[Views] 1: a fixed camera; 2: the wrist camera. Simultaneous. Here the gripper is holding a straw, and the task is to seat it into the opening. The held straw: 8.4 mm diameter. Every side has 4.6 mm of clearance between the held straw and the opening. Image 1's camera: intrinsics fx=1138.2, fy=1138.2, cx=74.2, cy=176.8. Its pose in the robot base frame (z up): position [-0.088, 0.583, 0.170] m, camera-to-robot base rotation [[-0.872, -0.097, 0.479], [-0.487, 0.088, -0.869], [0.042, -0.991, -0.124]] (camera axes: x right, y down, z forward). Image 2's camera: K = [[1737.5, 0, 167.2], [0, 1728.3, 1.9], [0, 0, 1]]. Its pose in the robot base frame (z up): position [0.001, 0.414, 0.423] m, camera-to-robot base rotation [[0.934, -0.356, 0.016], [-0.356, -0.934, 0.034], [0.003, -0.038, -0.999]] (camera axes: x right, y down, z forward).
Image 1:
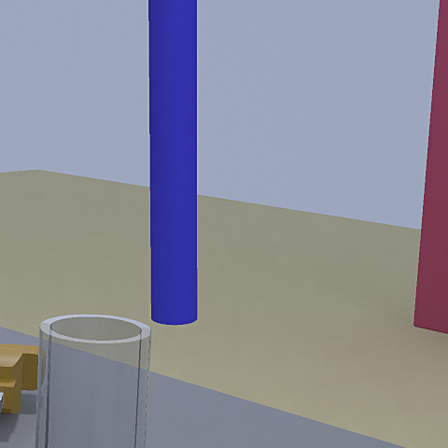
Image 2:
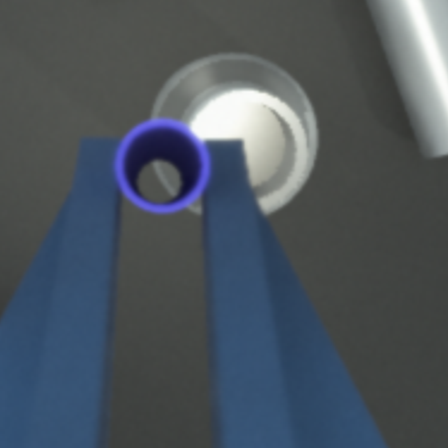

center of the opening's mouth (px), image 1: (95, 328)
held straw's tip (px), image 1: (174, 318)
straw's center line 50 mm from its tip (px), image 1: (172, 43)
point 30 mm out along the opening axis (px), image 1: (102, 172)
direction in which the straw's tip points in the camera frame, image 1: [0.02, 0.99, 0.17]
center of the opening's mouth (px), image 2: (247, 151)
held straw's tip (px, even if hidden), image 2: (159, 182)
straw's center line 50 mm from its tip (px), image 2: (159, 178)
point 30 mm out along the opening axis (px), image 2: (256, 159)
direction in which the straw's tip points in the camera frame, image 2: [-0.01, 0.11, 0.99]
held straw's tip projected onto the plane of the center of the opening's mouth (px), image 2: (159, 180)
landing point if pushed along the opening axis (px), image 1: (172, 343)
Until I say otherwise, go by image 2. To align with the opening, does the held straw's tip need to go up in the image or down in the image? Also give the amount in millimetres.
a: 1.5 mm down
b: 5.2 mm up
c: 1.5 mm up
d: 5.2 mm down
b
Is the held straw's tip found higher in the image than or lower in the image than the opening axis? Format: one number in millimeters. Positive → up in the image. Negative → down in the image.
-5.2
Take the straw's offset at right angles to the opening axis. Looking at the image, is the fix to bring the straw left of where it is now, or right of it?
The fix is to bring it right.
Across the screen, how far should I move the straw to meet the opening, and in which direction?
15.6 mm to the right
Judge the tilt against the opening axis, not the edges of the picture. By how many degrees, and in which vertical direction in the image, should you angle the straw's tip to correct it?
4° up
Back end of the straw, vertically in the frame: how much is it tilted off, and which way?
4°, up
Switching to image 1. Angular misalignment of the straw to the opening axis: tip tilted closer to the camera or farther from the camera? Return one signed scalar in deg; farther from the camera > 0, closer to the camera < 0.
3
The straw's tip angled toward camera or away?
away
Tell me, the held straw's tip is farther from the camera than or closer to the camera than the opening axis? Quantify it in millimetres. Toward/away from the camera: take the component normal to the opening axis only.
closer, 7.7 mm
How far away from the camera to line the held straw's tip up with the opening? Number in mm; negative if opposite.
7.7
